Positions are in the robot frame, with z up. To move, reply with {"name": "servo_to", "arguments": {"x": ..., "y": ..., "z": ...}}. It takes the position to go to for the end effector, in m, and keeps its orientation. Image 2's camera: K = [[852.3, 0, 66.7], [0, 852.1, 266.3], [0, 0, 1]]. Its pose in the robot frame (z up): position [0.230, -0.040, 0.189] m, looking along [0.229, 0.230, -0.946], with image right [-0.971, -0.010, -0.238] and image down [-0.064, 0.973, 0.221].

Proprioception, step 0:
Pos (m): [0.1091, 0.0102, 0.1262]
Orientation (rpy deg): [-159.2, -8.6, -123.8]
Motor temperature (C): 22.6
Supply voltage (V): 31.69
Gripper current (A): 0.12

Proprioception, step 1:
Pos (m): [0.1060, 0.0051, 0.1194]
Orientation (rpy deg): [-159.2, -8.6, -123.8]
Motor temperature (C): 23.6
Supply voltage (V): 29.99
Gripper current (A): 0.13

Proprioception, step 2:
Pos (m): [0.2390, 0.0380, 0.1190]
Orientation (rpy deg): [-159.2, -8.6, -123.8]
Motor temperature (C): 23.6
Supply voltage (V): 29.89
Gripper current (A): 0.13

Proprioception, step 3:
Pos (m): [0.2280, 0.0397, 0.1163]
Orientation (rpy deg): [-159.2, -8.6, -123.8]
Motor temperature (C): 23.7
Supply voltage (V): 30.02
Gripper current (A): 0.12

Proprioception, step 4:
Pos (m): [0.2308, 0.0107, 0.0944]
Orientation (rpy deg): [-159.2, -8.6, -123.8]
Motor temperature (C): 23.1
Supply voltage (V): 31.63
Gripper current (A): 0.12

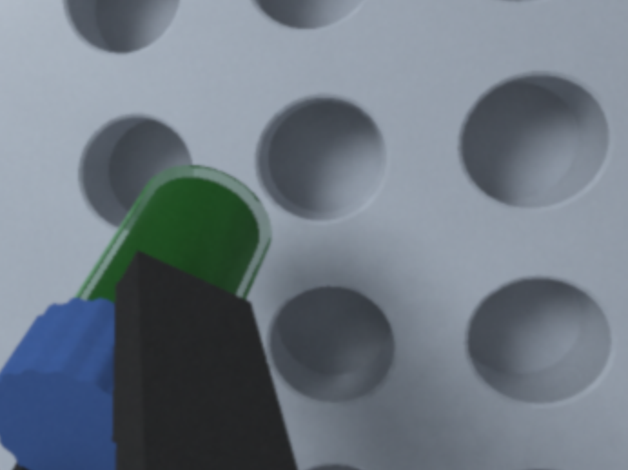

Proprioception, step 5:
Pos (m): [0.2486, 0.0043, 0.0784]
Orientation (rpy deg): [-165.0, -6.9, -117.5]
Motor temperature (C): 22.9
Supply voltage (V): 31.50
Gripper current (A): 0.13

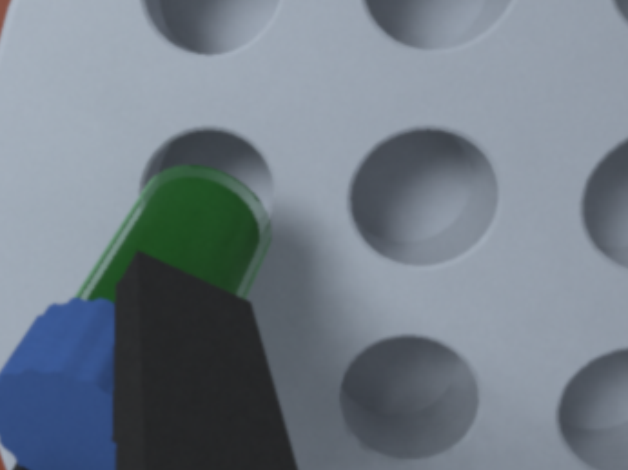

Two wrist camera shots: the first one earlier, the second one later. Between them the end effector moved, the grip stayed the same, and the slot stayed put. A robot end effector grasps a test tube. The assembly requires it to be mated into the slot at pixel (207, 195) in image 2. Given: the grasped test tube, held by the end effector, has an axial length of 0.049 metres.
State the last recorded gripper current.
0.13 A
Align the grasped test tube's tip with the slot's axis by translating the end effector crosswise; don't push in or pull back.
{"name": "servo_to", "arguments": {"x": 0.2495, "y": 0.0024, "z": 0.0784}}
